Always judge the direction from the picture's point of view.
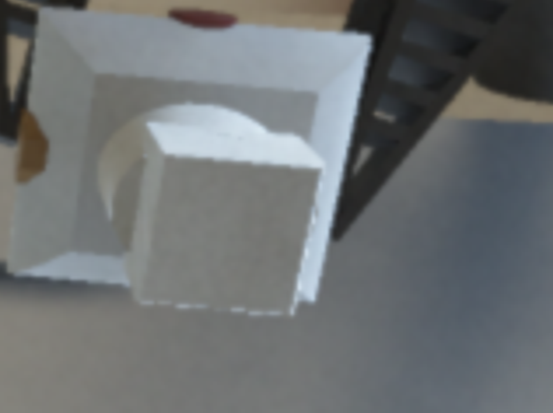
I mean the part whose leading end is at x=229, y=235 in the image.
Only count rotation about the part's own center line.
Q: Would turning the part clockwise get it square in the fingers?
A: Yes

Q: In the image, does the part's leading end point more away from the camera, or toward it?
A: Toward
